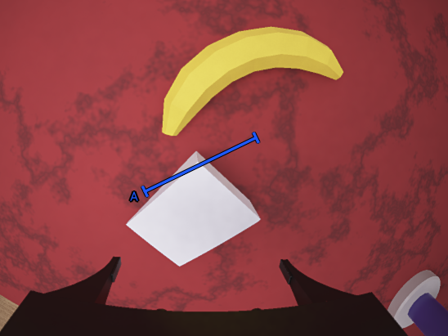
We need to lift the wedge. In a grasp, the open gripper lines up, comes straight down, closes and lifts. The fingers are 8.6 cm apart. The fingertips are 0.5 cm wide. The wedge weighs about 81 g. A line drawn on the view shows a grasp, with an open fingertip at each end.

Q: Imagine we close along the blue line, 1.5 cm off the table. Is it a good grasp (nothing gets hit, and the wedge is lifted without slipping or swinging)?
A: No
